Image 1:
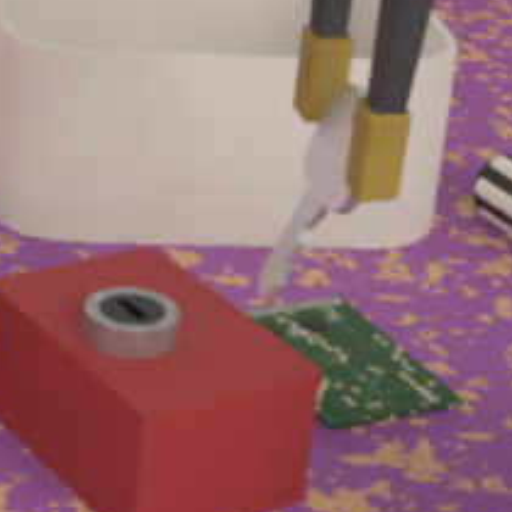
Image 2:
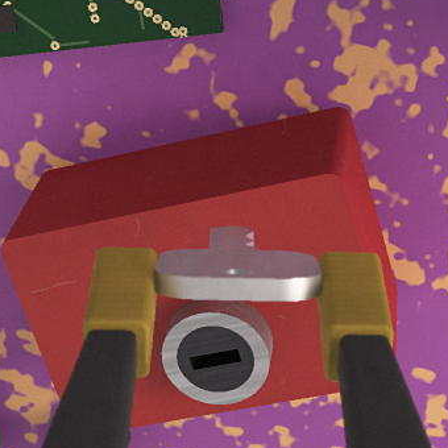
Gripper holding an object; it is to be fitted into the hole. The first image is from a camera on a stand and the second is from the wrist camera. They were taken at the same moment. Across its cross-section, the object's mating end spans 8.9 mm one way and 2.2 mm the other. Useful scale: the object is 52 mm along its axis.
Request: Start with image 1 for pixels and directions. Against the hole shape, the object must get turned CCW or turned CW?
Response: CCW

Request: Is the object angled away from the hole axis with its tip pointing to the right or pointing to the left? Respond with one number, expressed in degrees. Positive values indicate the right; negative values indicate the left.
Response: -20

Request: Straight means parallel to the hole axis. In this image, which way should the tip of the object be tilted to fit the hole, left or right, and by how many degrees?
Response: Right, 20 degrees

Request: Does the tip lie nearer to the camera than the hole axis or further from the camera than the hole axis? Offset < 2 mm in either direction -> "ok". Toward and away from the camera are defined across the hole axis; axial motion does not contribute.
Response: further

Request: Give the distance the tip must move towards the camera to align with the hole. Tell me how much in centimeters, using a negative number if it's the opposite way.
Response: +0.69
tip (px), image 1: (264, 297)
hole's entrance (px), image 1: (132, 309)
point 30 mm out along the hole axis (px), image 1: (143, 184)
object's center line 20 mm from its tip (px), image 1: (304, 223)
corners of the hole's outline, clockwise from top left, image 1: (114, 301), (125, 298), (149, 317), (138, 320)
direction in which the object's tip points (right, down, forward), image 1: [-0.42, 0.85, 0.32]
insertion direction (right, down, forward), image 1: [-0.08, 0.94, 0.32]
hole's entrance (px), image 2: (215, 359)
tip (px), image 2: (235, 232)
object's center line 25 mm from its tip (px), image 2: (236, 256)
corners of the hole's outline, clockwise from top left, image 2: (189, 357), (237, 348), (241, 361), (193, 370)
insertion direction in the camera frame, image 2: [0.12, -0.46, 0.88]
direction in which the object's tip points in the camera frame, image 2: [-0.01, -0.15, 0.99]
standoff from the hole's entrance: 0.30 cm
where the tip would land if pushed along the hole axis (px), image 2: (237, 224)
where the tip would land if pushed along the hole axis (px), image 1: (262, 310)
